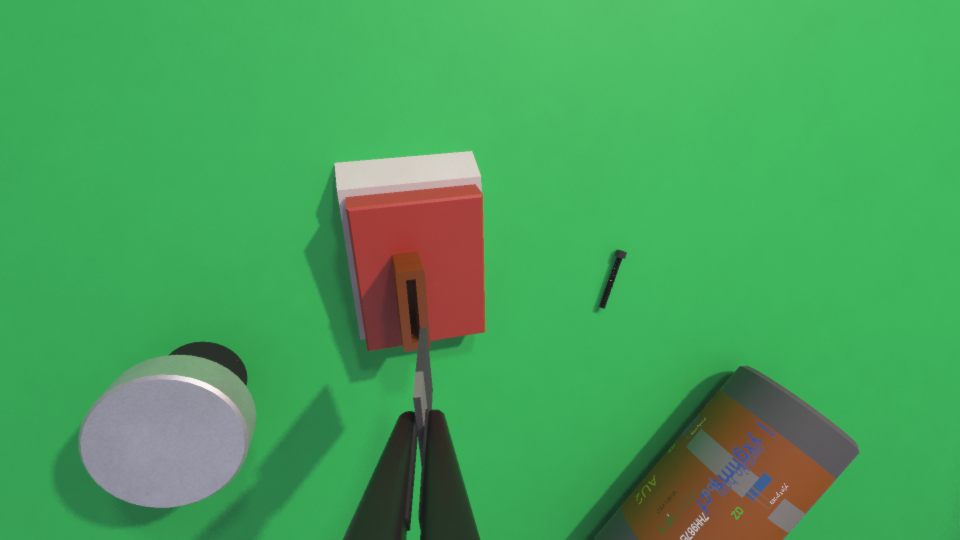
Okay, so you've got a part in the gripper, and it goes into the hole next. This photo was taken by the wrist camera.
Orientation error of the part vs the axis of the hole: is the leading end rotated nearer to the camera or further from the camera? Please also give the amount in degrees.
3° further

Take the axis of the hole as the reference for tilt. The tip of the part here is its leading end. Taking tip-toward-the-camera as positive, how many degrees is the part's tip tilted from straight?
-3 degrees

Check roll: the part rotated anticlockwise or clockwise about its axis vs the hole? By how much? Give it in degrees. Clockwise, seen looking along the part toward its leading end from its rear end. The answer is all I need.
1° anticlockwise

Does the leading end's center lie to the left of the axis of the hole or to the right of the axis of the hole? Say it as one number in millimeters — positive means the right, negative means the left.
0

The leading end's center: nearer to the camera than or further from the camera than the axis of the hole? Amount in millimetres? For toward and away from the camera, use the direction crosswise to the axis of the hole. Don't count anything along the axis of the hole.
8 mm further

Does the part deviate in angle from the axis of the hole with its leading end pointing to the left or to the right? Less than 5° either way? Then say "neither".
Right

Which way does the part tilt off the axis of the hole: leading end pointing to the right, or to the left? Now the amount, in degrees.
11° right

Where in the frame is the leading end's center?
[426, 359]

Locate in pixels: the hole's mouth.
[413, 312]

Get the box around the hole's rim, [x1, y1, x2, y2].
[405, 279, 421, 343]

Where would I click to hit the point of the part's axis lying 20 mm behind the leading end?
[423, 401]

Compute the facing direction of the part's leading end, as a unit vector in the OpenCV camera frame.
[-0.05, -0.43, 0.90]

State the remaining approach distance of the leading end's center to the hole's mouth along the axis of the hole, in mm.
16 mm

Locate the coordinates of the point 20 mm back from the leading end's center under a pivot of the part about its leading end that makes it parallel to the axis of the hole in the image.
[437, 401]

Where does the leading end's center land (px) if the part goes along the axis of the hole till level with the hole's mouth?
[419, 331]
